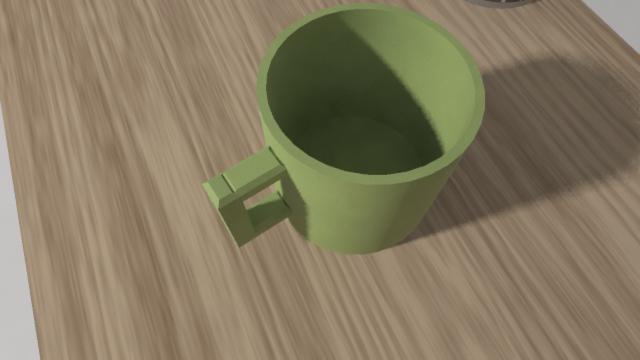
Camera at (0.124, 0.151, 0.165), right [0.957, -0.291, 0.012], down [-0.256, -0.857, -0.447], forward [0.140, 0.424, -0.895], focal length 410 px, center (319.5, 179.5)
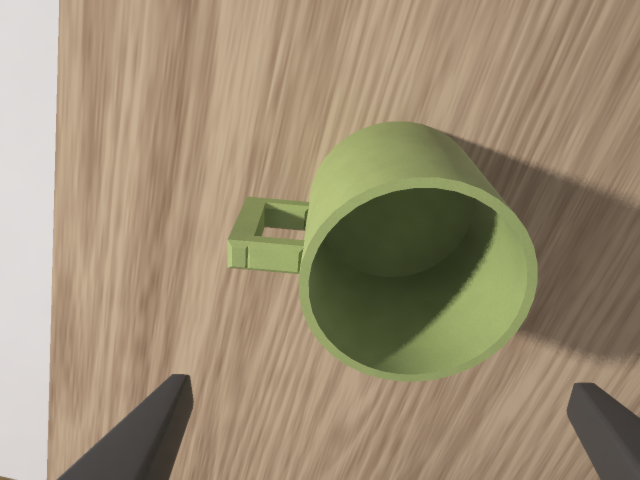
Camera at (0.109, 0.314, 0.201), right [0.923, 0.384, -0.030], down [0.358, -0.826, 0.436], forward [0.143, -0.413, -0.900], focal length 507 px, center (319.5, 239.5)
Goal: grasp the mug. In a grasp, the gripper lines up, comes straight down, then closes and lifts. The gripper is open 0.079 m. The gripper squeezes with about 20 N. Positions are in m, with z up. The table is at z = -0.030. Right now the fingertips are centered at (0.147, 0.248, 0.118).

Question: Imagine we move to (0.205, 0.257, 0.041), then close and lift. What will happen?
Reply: It's held firmly, and lifts cleanly.

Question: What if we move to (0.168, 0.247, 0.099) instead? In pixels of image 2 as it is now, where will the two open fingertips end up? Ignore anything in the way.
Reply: (288, 363) and (604, 369)

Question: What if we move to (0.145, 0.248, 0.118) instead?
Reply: (180, 385) and (559, 393)

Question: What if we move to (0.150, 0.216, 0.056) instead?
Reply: (220, 330) and (447, 335)

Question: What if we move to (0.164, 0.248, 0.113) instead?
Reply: (270, 395) and (625, 403)

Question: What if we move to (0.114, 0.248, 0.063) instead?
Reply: (133, 224) and (397, 227)

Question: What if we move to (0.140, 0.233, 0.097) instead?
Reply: (170, 363) and (476, 369)

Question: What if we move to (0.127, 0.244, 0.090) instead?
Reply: (141, 299) and (446, 304)
